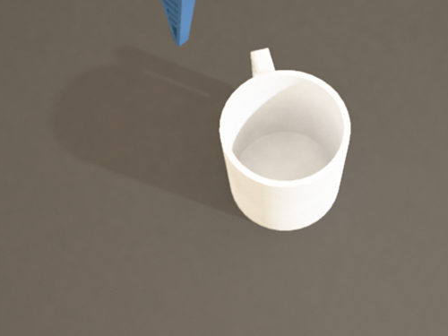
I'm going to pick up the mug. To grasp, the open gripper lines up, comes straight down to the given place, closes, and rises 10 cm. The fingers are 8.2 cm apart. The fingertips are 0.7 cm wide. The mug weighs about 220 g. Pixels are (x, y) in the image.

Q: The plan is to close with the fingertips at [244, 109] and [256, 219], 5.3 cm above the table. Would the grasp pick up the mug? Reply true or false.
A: false
